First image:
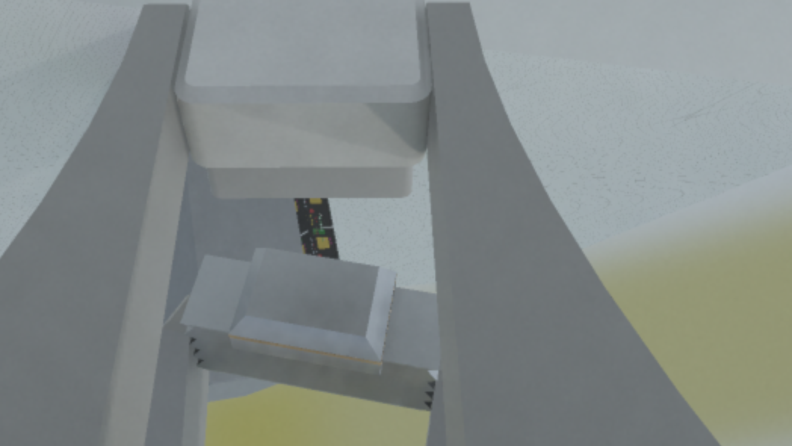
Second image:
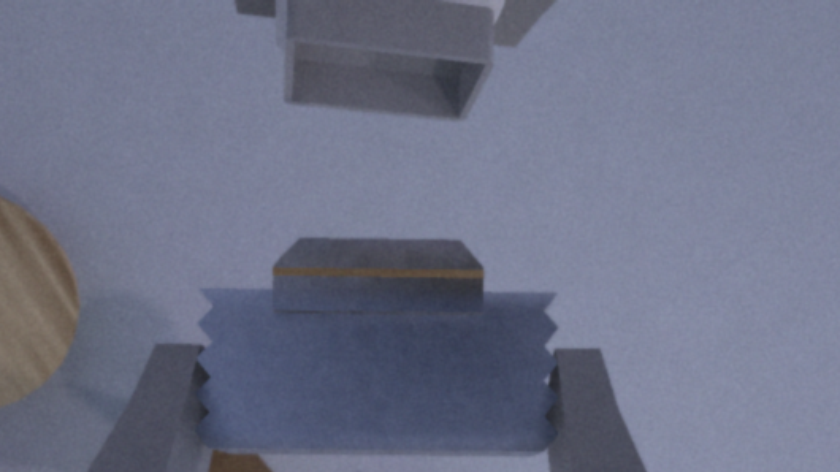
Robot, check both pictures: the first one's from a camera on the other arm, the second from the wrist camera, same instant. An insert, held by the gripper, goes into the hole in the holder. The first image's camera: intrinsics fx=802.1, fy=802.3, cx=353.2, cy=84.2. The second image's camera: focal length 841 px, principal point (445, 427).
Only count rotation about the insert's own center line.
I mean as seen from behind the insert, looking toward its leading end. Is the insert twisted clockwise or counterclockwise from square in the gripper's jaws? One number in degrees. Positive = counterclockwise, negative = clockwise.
0
